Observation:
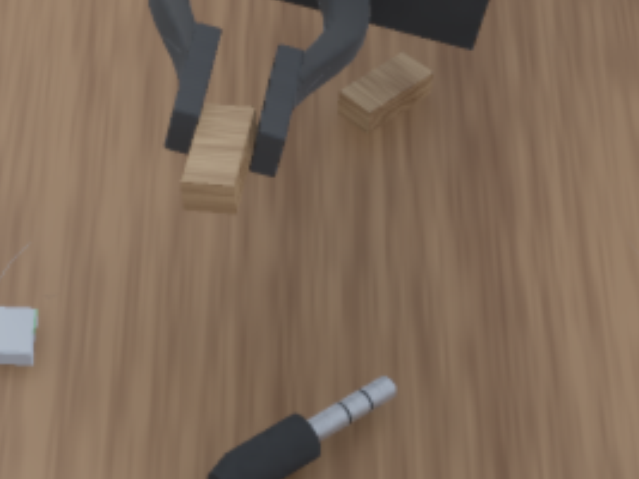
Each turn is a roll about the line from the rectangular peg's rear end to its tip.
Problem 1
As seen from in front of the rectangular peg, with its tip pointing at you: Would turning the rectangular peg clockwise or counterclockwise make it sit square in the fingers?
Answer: Clockwise

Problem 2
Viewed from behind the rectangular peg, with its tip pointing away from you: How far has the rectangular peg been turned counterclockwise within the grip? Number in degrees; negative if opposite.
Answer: -15
